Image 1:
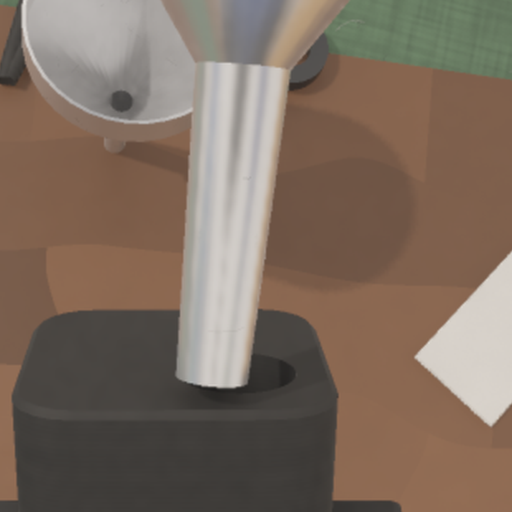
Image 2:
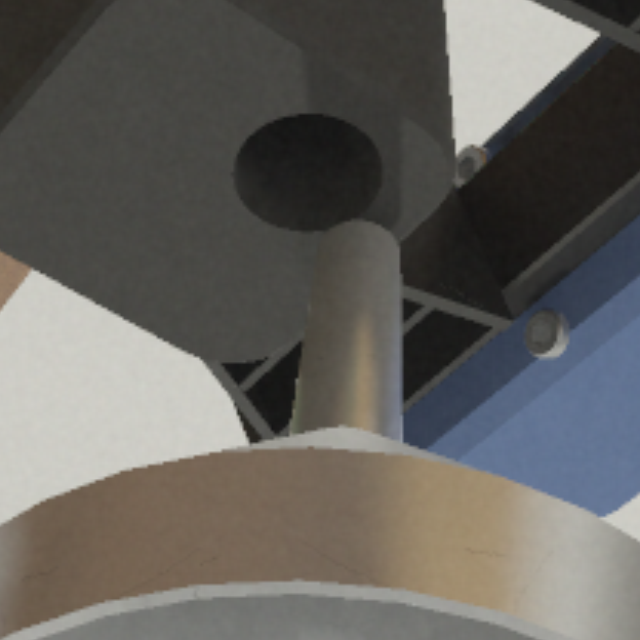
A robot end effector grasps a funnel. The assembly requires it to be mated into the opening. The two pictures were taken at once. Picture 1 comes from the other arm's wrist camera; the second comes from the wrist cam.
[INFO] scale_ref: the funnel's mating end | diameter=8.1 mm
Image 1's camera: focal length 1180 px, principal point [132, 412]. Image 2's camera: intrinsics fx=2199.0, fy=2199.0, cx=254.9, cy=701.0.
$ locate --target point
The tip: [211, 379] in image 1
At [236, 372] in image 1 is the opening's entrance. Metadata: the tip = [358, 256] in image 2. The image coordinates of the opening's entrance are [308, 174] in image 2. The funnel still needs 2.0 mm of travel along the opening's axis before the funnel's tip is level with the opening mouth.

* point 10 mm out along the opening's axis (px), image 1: [238, 271]
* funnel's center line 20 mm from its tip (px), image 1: [234, 152]
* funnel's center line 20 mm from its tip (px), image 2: [347, 412]
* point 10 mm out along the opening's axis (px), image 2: [309, 266]
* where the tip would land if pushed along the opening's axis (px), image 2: [357, 239]
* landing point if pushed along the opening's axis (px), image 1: [211, 399]
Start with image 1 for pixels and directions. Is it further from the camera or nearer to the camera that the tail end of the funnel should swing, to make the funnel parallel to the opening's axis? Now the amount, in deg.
9° nearer
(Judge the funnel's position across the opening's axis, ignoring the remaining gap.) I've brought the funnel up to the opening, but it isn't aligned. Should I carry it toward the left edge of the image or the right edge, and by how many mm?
The right edge, 2.3 mm
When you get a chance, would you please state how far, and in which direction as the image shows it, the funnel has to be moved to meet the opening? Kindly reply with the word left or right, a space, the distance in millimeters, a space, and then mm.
right 2.3 mm
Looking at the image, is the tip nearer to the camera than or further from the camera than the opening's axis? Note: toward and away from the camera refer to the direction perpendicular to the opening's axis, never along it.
nearer
